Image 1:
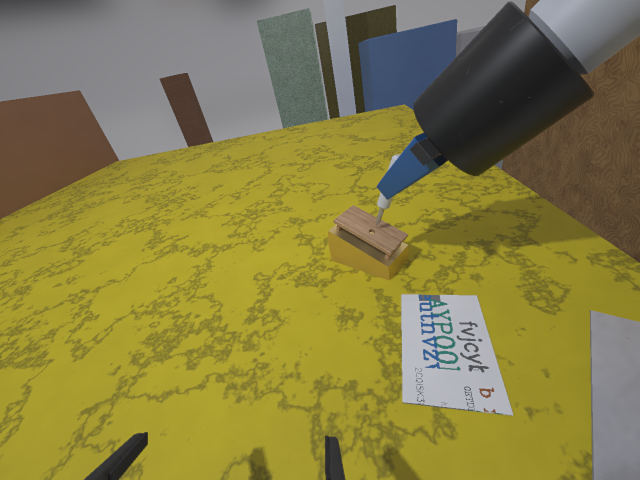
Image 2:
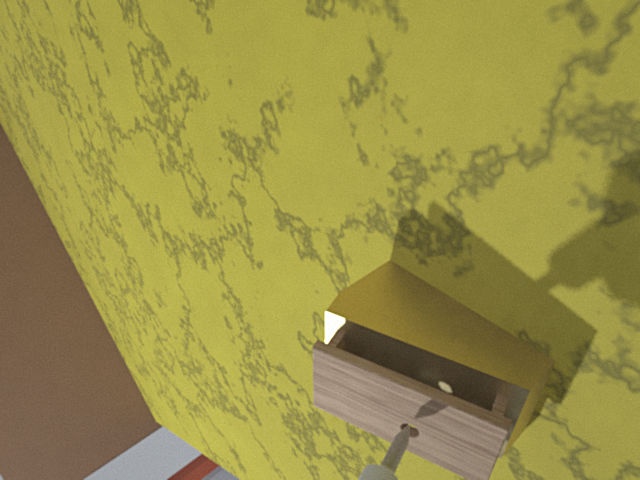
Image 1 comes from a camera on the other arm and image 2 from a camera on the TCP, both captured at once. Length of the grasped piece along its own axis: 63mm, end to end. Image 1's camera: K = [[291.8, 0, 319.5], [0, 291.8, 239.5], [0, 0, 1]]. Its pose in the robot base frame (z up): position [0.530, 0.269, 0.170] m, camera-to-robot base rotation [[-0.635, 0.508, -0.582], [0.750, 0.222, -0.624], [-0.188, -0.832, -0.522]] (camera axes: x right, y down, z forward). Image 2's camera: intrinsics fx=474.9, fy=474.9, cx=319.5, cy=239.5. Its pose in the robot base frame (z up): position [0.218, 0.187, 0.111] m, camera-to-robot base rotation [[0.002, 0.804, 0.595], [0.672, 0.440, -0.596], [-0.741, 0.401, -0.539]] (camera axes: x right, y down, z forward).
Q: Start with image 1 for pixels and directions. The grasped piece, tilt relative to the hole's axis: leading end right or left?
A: left

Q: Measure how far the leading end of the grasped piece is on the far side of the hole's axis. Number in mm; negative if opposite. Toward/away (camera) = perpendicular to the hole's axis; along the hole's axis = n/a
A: 5.3

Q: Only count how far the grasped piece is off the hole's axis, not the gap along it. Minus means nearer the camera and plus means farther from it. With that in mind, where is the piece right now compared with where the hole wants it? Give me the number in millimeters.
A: +5.3 mm

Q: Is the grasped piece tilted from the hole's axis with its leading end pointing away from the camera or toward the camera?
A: toward

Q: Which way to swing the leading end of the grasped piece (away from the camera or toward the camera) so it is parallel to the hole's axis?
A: away

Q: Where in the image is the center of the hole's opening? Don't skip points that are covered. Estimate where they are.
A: (372, 231)

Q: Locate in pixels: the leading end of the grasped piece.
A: (376, 226)

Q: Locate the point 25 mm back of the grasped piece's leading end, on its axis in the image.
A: (384, 201)

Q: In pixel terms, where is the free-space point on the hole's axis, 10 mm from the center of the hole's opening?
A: (374, 222)

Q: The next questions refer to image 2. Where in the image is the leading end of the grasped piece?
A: (408, 425)

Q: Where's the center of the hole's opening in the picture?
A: (409, 430)

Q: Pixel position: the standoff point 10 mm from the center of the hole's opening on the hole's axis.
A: (397, 458)

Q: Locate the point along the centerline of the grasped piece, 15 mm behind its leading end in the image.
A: (390, 463)

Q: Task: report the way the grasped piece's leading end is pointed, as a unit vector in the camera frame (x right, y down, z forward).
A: [0.48, -0.37, 0.79]

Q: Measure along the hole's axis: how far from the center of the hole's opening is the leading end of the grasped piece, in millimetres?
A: 2.1 mm

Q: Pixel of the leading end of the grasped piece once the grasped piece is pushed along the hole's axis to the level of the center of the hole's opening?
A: (411, 419)

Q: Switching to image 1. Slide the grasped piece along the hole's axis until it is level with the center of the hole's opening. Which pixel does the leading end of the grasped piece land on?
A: (375, 228)

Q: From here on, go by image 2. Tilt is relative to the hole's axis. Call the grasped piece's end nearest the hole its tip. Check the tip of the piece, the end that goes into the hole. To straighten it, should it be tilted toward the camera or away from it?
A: Toward the camera

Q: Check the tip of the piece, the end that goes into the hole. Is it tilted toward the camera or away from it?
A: Away from it
